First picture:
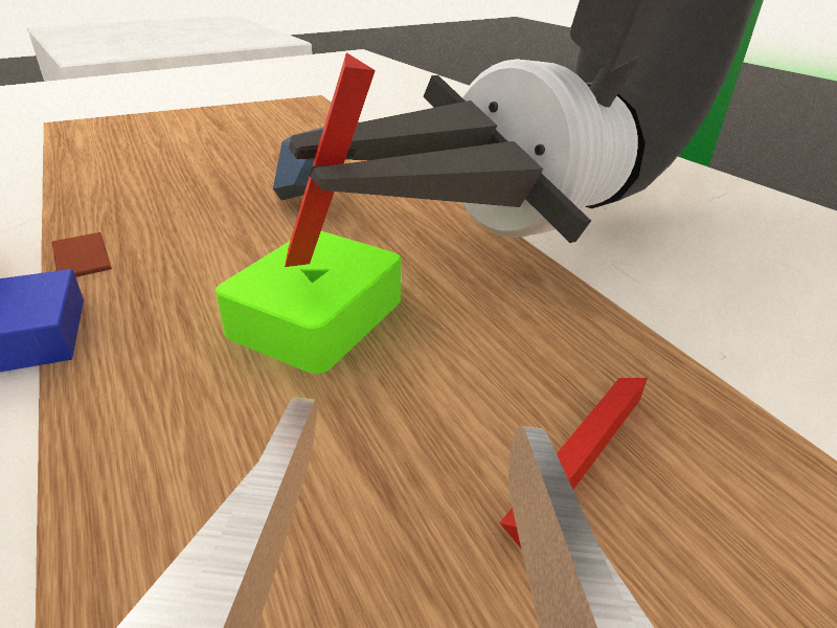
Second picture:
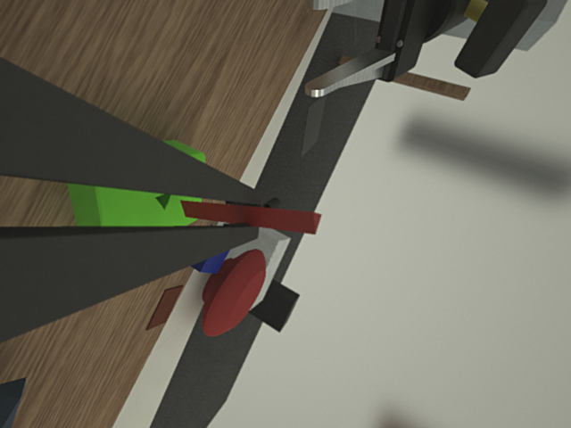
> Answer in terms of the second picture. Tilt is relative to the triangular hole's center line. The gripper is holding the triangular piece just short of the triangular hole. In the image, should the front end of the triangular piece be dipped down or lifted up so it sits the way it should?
up
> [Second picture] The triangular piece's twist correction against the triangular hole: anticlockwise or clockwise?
The twist correction is anticlockwise.
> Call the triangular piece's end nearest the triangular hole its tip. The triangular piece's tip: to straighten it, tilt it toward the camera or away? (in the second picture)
Toward, by 16°.
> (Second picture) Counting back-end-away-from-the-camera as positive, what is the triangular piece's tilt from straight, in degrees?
-16 degrees
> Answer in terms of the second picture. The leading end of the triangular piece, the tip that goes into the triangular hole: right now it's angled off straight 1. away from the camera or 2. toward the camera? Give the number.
1
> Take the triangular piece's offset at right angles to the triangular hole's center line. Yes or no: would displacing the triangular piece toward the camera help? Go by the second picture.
Yes
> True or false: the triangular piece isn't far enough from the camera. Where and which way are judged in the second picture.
False
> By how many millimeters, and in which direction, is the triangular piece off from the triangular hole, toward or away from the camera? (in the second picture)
8.3 mm away from the camera
